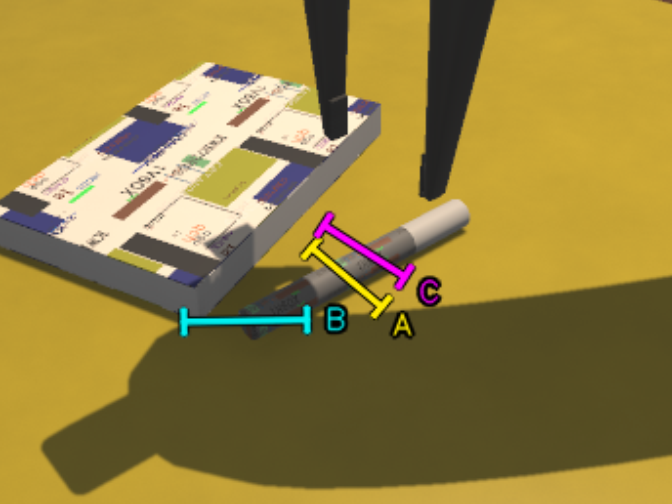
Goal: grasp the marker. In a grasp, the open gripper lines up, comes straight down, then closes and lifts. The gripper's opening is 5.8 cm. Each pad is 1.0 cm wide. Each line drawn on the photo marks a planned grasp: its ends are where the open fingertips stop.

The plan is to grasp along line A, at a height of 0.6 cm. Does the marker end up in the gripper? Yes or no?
Yes
